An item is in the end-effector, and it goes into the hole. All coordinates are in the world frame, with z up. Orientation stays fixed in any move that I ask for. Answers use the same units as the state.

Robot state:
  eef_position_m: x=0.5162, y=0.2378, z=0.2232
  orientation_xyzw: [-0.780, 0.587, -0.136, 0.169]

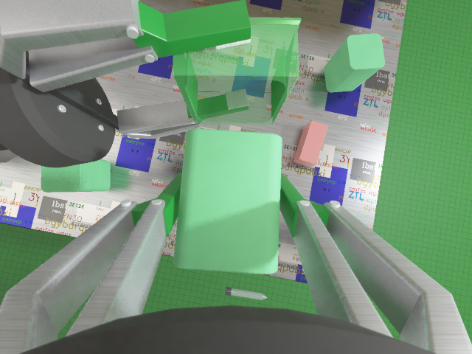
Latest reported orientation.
[-0.780, 0.587, -0.136, 0.169]
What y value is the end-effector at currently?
0.2378
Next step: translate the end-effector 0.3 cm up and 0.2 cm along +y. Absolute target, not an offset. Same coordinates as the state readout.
x=0.5162, y=0.2398, z=0.2262
